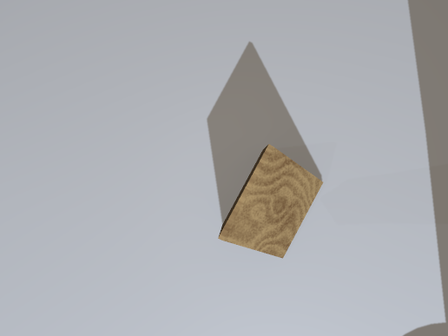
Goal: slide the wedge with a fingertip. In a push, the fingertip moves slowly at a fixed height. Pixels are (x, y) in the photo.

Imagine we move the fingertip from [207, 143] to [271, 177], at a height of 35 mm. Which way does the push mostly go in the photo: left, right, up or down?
right

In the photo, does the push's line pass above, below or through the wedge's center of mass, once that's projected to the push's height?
Above it

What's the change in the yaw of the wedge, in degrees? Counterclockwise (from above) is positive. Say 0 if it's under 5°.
-31
